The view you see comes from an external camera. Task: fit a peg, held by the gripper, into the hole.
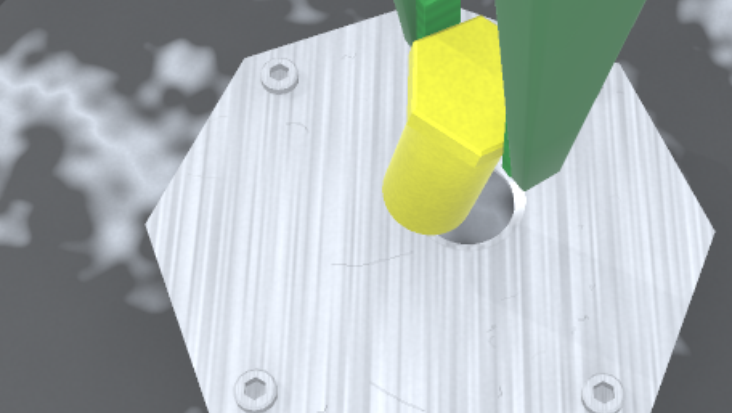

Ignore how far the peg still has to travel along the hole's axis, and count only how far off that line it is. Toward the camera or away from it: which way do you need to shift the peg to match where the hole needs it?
Away
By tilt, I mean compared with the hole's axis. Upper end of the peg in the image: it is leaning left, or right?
right
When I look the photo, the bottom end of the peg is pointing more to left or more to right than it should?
left
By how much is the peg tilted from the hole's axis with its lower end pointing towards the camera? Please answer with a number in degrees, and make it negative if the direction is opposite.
-5
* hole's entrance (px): [467, 198]
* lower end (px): [427, 192]
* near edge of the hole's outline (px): [465, 241]
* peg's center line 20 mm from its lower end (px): [453, 140]
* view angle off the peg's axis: 26°
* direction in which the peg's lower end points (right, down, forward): [-0.20, 0.44, 0.88]
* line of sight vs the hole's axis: 29°
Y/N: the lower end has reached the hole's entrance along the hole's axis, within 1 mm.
no
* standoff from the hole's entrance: 0.011 m
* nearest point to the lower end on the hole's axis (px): [469, 166]
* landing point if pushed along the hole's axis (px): [426, 223]
